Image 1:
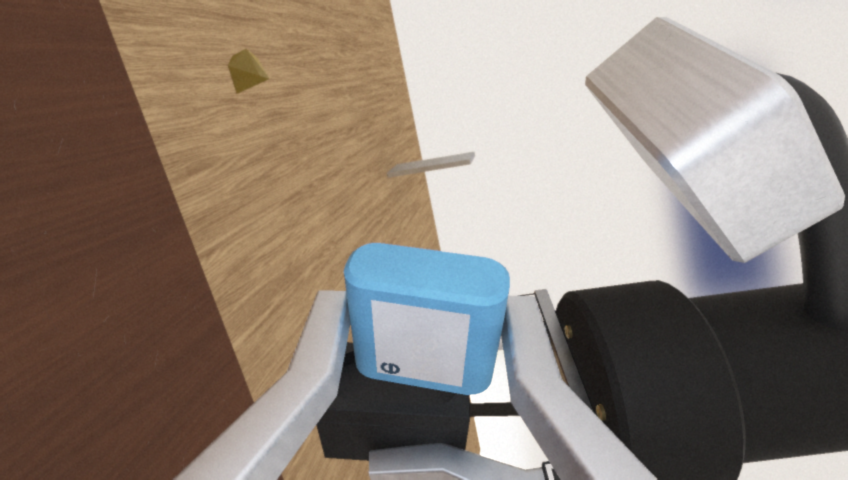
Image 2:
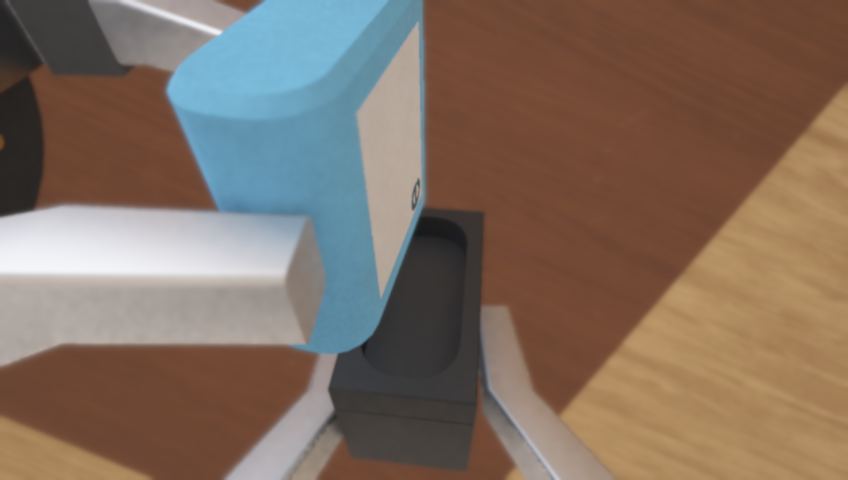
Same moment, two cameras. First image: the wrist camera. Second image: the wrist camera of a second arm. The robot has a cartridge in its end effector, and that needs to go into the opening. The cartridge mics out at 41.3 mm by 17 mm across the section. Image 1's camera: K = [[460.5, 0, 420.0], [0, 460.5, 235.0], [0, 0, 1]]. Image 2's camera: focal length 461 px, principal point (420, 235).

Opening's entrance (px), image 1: (394, 376)
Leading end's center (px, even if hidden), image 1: (424, 364)
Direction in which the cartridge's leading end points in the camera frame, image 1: [-0.01, 0.77, 0.63]
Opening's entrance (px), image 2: (418, 284)
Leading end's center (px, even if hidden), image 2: (357, 252)
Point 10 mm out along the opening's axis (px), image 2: (418, 254)
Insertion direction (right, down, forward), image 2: [0.02, 0.70, 0.71]
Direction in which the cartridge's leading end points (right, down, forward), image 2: [0.02, 0.70, 0.71]
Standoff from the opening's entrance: 20.6 mm
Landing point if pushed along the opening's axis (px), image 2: (368, 320)
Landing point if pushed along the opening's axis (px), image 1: (423, 402)
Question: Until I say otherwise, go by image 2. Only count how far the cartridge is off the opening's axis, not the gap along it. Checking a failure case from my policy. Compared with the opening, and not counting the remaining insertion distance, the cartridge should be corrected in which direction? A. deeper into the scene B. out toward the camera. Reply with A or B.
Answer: A
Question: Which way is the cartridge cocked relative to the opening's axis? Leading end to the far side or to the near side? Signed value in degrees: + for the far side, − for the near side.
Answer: 0
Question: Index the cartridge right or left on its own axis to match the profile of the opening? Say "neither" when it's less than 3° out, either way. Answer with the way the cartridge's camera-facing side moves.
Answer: Right
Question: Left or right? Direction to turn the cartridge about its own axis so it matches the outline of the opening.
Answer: Right
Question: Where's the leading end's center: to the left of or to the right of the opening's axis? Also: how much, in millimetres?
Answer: 11.2 mm left
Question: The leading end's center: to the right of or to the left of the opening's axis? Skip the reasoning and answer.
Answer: Left
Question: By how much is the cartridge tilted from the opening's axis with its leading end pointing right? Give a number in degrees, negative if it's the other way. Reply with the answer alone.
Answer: 0
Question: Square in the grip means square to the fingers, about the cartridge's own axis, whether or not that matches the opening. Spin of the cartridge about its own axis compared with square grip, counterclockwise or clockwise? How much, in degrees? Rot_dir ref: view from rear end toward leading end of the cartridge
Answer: 9° clockwise
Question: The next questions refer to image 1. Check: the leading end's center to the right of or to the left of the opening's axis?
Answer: Right
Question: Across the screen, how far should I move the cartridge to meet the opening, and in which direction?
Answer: 9.5 mm to the left
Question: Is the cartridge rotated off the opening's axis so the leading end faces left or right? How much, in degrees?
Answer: 0°
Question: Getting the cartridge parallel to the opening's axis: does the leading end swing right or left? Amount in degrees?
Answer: 0°
